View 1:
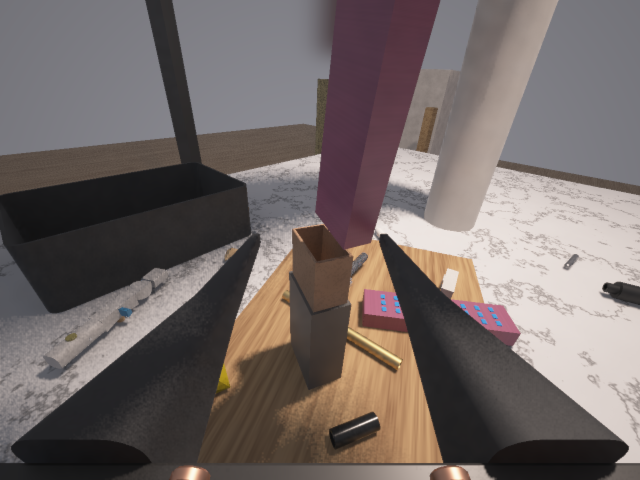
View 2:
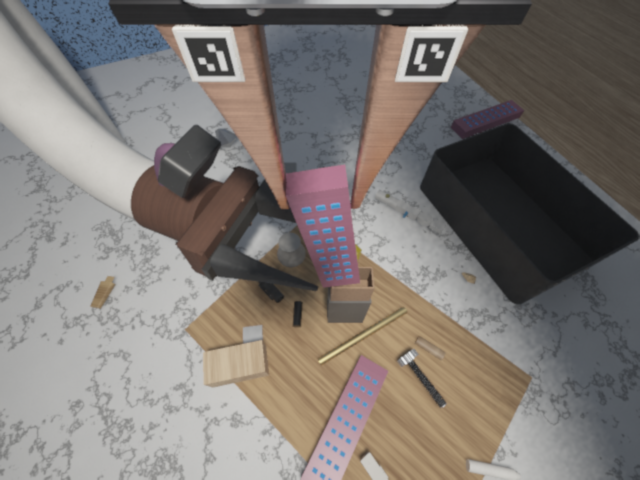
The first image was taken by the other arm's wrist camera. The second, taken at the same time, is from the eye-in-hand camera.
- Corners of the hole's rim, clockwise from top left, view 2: (332, 267), (371, 267), (372, 286), (333, 286)
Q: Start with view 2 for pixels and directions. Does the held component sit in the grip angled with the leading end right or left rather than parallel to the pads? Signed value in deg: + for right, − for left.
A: 9
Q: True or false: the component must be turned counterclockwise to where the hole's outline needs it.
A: False
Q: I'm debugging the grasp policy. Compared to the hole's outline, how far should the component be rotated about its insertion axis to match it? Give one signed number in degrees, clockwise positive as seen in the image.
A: 3°
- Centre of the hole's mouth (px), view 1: (320, 240)
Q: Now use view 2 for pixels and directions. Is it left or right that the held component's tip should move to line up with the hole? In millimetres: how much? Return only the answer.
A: 10.4 mm right
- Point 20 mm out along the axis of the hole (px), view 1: (322, 208)
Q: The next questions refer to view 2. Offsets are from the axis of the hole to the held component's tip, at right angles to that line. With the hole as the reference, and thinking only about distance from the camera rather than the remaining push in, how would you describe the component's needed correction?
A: Further from the camera
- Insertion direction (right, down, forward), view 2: [0.00, 0.50, 0.87]
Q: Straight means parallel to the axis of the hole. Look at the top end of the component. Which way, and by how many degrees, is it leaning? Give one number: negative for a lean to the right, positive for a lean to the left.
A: +9°
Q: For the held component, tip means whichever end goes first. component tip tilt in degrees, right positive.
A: 9
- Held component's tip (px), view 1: (341, 226)
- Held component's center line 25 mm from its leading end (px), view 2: (337, 264)
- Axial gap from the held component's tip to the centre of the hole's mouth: 14.2 mm
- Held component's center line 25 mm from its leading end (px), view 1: (349, 183)
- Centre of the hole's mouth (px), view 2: (352, 277)
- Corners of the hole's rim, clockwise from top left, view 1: (295, 229), (323, 224), (349, 254), (317, 261)
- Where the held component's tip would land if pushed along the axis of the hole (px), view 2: (339, 283)
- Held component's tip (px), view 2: (340, 277)
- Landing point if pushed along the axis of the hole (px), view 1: (339, 249)
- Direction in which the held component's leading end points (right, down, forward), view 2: [0.16, 0.50, 0.85]
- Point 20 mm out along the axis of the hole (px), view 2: (354, 268)
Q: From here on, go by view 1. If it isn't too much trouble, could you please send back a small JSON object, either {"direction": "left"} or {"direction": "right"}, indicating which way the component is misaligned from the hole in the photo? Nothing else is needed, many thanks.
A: {"direction": "right"}
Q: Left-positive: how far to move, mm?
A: 10.7 mm
